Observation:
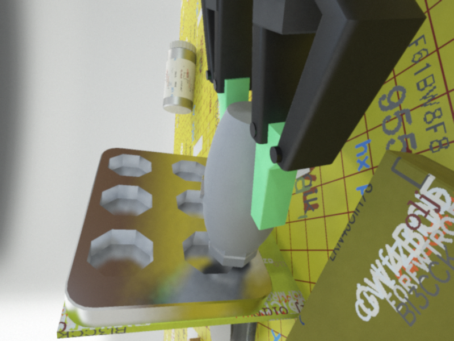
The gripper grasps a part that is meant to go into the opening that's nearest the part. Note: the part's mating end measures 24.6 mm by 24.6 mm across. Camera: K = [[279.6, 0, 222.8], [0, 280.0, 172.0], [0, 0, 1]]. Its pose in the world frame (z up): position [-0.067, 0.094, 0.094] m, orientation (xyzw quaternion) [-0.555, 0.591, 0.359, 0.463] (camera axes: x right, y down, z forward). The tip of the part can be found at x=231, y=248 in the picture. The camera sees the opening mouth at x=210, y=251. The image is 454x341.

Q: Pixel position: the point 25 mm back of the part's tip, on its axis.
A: x=239, y=213
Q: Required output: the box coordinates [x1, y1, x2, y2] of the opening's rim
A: [182, 231, 237, 274]
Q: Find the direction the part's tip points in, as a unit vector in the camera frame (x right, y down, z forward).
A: [-0.14, 0.82, 0.56]
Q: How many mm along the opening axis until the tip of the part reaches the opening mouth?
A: 1.7 mm
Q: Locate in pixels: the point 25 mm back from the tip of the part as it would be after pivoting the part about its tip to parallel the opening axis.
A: x=244, y=211
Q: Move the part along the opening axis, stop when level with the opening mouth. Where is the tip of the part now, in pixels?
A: x=230, y=250
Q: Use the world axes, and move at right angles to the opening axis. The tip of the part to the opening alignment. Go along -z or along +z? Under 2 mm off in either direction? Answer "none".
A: +z
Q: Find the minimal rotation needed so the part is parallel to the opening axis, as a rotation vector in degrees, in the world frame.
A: [4, 5, 2]
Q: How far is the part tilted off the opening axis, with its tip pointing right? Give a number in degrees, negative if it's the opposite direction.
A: 5
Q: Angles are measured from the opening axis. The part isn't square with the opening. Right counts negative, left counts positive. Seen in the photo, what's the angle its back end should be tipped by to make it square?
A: -5°
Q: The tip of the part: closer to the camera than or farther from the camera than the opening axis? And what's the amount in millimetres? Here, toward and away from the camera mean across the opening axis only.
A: 5.7 mm farther
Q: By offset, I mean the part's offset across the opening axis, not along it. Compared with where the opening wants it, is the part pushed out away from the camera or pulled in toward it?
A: Pushed out
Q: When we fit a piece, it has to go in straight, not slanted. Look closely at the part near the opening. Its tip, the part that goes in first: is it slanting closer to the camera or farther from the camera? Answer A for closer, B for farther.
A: B
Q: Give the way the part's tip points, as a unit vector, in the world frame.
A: [-0.73, 0.67, -0.12]
